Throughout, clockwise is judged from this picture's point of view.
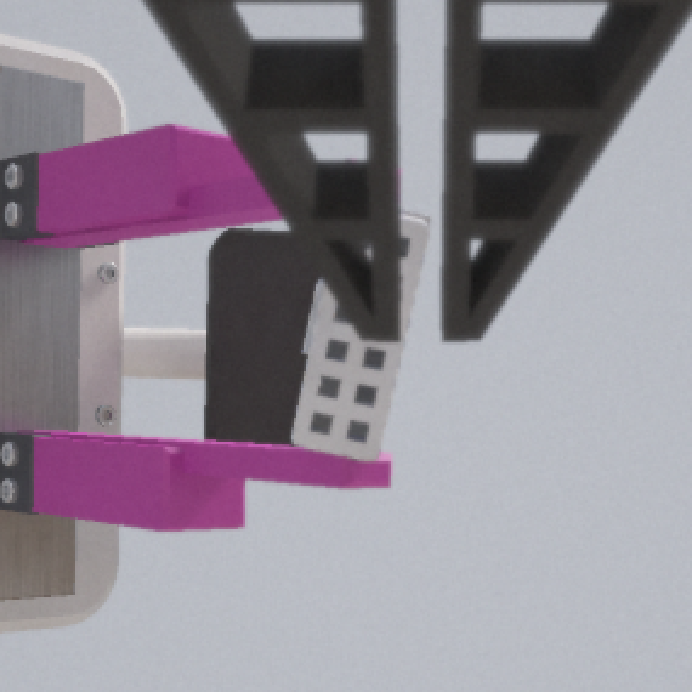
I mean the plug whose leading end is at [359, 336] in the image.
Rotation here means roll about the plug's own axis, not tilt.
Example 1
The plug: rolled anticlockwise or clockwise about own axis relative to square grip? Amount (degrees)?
clockwise, 11°
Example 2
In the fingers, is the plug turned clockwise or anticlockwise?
clockwise
